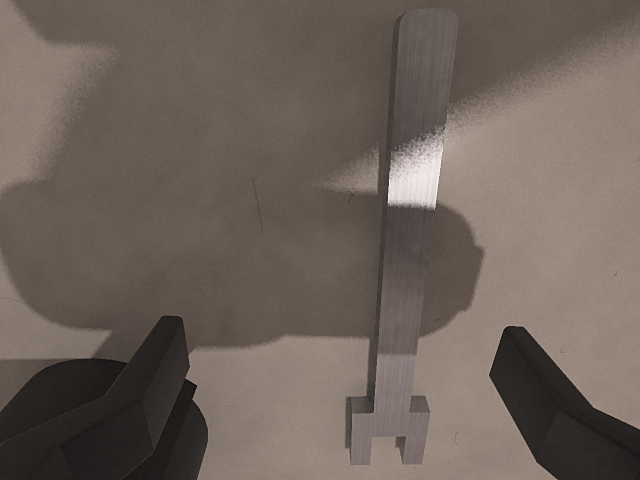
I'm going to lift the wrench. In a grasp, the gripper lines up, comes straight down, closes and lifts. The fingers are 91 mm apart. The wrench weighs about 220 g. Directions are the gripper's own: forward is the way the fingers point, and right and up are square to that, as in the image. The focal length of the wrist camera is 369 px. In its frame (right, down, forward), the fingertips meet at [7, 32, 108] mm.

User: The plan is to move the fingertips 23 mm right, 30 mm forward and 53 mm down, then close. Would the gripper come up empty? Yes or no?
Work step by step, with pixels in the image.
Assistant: Open fingertips: [278, 392] and [489, 398]
Their height above the table: 5 mm
Way in: clear.
The fingers overlap it by 4 mm from their tips.
Width at the pads: 33 mm
Once gripped, the pads press on it head-on.
Weight: about 220 g
Center of mass: [397, 315], 45 mm horizontally from the middle of where it's gripped
The pads can hold that.
Answer: No

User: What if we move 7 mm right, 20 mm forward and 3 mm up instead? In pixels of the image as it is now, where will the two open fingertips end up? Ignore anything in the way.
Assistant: [225, 296] and [493, 304]

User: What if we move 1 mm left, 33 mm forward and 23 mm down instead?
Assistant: [218, 331] and [443, 338]

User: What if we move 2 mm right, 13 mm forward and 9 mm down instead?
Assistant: [207, 338] and [477, 346]
